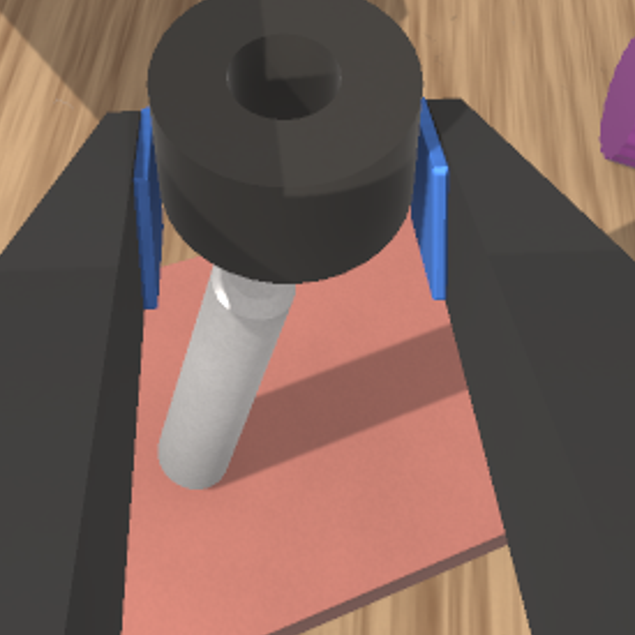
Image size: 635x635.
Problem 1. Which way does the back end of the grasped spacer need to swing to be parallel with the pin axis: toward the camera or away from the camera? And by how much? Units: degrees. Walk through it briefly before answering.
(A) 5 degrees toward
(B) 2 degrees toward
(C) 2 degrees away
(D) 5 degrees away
Bottom at (285, 174)
10 mm back along its center line: (284, 125)
If it were straight, that would be at (302, 125)
The difference has a component of 4.8 px toward the camera
At about 5.98 px/mm, that's 4.8 / 5.98 = 0.8 mm
Its back end leans asin(0.8 / 10) = 5° that way, so its bottom points away from the camera
Final answer: D
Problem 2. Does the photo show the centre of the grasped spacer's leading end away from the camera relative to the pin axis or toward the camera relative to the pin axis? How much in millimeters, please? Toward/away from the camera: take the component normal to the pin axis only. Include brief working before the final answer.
Bottom at (285, 174), pin at (256, 273)
Gap along the axis ≈ 25.6 mm
Pushed straight on, it lands at (246, 285)
Its miss has a component of 14.7 px toward the camera
Scale that way ≈ 5.84 px/mm
Offset = 14.7 / 5.84 = 2.5 mm
Final answer: Toward, 2.5 mm
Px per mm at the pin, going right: 7.0
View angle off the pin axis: 36 degrees
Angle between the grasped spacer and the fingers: 67 degrees
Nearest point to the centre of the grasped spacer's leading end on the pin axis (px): (295, 162)
